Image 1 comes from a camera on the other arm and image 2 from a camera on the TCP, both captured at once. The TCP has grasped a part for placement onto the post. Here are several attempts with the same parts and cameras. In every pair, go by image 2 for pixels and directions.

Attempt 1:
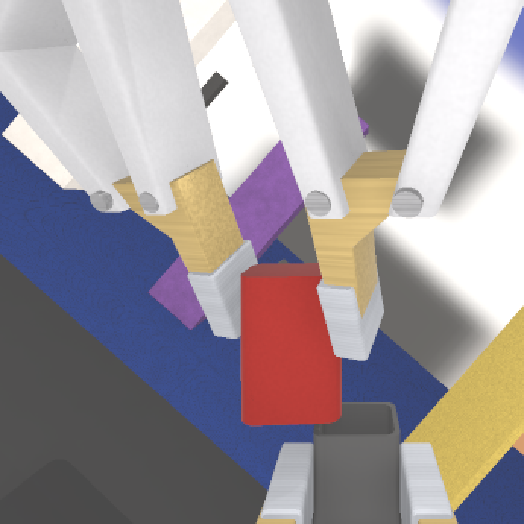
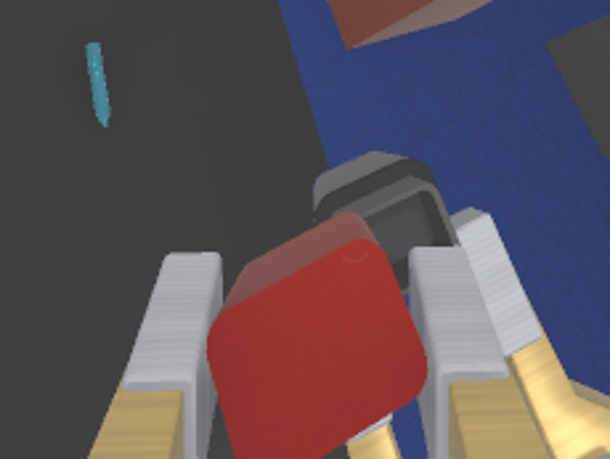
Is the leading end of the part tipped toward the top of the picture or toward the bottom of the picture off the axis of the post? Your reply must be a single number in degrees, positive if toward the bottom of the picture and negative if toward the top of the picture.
0.0

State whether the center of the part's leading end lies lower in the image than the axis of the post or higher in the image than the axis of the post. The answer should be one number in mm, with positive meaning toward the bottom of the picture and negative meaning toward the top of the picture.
5.9

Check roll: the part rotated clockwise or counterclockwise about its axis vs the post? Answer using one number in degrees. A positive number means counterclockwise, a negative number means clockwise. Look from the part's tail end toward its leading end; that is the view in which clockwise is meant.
2.6

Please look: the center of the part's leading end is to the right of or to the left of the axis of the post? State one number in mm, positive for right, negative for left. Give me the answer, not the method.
-14.6
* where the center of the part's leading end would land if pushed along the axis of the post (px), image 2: x=316, y=286

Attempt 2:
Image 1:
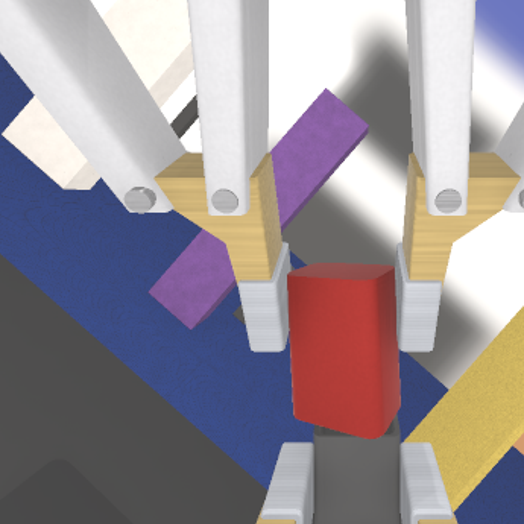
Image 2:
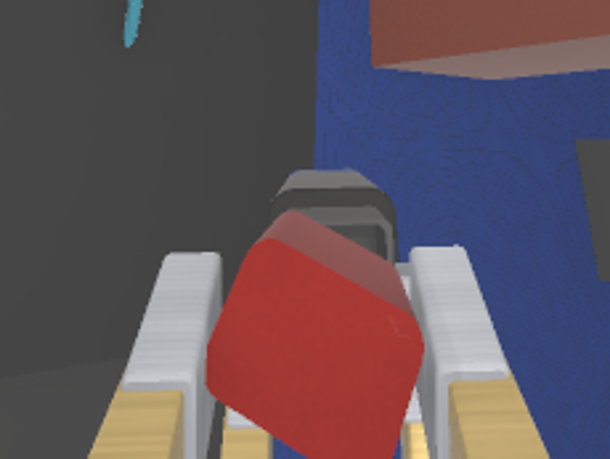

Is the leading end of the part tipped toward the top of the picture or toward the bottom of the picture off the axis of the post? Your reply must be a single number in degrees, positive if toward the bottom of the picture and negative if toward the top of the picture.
-0.1

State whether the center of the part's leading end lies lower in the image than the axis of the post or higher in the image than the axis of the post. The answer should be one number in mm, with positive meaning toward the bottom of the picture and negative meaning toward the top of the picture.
2.8

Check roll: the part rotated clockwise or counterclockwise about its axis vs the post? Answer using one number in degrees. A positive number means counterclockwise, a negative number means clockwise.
-25.9

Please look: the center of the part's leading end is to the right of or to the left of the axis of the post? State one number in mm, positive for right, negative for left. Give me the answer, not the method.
-2.2
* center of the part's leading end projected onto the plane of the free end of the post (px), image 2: x=323, y=285
